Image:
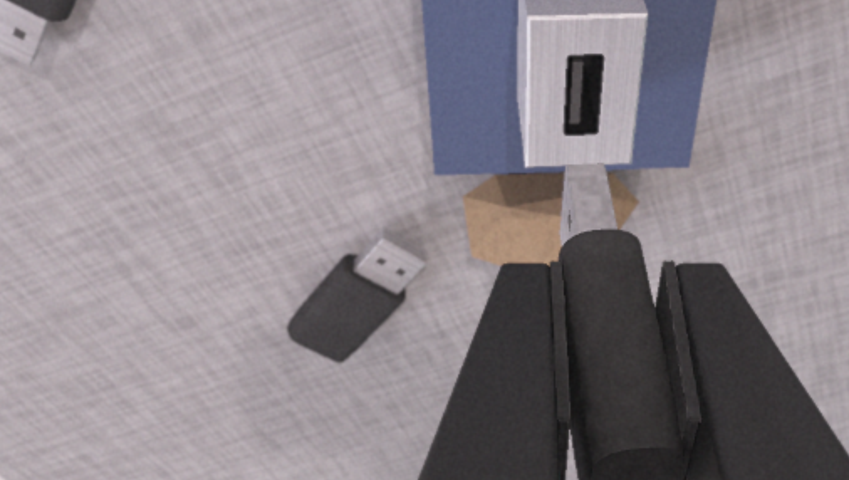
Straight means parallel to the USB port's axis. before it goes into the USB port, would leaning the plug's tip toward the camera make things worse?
yes
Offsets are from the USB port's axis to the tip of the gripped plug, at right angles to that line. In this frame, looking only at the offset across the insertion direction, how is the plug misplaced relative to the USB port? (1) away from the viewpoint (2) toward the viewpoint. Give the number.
2
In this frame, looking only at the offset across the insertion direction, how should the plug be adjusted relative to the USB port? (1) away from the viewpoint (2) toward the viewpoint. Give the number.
1
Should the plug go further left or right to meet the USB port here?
right
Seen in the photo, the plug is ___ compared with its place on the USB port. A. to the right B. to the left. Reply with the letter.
B
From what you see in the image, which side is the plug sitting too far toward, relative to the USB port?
The left
